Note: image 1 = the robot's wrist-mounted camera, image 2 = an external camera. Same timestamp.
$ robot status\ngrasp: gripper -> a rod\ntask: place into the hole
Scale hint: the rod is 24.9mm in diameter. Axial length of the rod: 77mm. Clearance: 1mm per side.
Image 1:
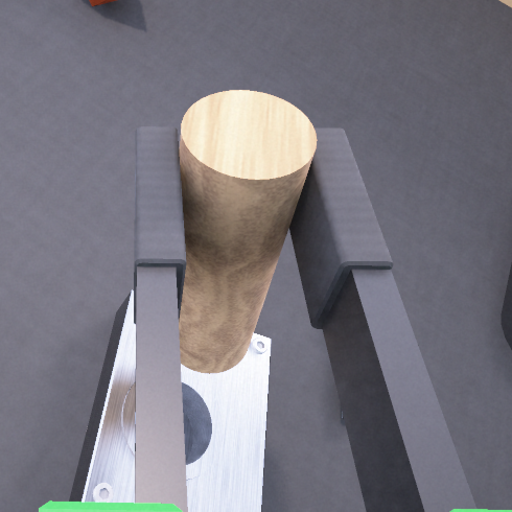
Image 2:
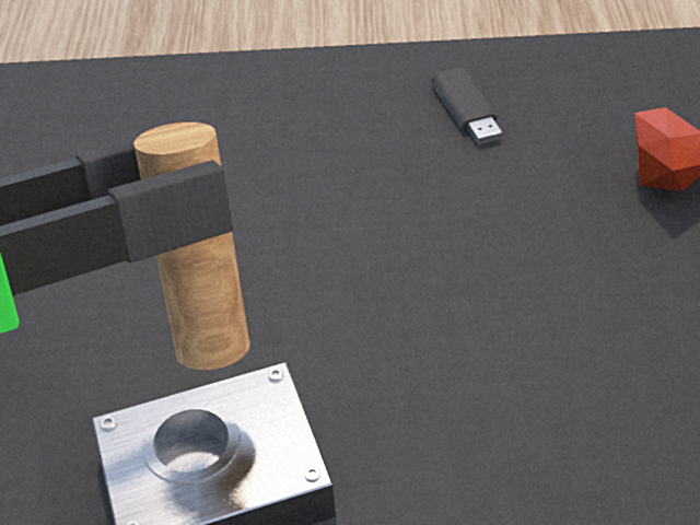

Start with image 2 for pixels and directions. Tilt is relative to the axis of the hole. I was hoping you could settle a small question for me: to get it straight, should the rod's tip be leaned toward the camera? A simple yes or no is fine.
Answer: No
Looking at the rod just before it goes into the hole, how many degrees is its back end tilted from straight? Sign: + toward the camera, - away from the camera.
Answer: -18.1°
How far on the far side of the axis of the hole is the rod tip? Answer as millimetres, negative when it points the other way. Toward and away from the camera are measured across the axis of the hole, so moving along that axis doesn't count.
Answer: 7
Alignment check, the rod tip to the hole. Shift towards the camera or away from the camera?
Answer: Towards
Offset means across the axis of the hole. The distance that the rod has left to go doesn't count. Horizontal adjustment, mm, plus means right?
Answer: -14 mm
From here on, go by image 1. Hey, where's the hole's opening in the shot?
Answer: (174, 421)
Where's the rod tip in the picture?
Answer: (206, 332)
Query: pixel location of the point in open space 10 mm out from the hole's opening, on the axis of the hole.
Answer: (185, 413)
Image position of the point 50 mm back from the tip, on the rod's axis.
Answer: (229, 222)
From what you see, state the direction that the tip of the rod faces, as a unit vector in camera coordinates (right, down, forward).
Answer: [0.01, 0.67, 0.74]
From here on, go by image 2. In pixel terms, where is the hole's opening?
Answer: (190, 439)
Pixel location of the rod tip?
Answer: (212, 349)
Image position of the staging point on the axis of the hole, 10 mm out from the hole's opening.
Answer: (186, 423)
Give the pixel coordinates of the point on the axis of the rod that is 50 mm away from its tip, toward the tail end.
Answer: (189, 215)
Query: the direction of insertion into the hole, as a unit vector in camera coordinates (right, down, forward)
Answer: [0.04, 0.69, 0.72]
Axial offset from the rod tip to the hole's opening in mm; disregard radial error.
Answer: 37 mm
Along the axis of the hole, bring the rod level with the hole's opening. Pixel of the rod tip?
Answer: (226, 413)
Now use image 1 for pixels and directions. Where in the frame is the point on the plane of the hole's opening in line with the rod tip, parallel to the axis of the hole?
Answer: (163, 372)
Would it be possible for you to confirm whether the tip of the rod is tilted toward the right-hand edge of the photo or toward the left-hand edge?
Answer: It is tilted toward the right-hand edge.
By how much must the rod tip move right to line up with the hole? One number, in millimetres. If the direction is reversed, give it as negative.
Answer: 3
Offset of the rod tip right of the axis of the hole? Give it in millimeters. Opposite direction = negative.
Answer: -3
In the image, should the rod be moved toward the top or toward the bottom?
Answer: Bottom
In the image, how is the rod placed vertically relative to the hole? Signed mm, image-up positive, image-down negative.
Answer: +16 mm
